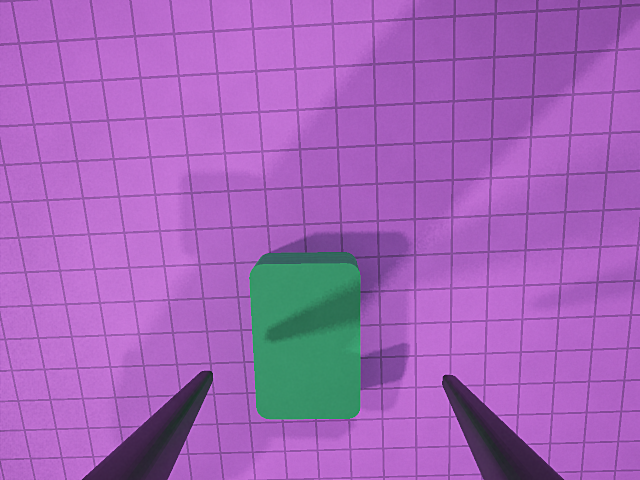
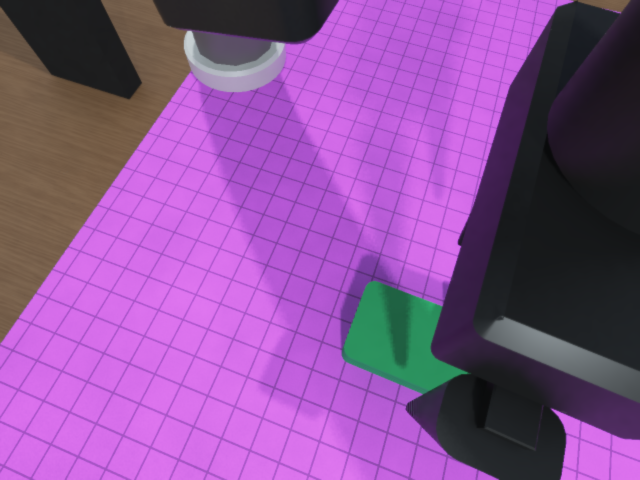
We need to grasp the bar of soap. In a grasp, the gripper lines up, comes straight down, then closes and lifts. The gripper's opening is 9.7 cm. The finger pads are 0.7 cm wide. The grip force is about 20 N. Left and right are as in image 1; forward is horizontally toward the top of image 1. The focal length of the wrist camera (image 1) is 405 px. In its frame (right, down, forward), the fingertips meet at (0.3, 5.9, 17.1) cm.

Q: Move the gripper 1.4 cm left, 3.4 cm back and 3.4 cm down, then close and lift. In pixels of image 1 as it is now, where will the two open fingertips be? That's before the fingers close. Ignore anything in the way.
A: (208, 402) and (394, 405)

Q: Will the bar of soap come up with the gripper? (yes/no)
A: no
